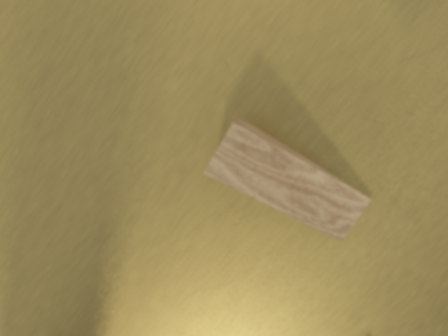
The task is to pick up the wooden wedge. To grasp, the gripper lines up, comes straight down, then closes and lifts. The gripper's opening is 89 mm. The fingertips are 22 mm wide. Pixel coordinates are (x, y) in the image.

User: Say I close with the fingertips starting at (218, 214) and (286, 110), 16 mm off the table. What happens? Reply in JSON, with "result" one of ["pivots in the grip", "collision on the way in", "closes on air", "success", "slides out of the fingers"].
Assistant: {"result": "success"}
